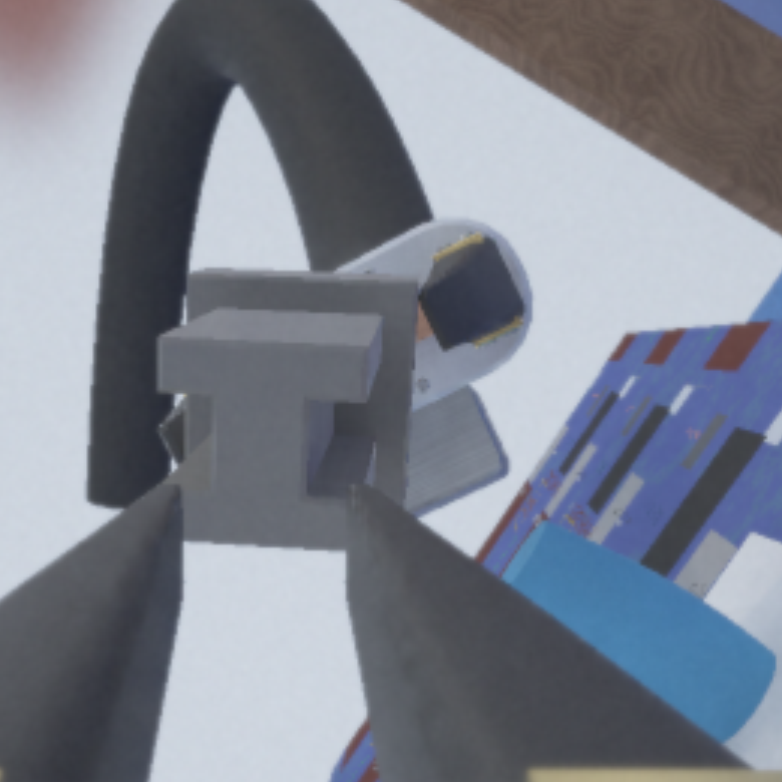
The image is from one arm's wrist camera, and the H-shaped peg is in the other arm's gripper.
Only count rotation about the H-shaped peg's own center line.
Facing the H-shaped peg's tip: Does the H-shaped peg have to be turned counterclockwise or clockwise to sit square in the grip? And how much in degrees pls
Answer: 30° counterclockwise

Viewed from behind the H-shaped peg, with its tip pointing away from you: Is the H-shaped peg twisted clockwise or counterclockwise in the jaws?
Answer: counterclockwise
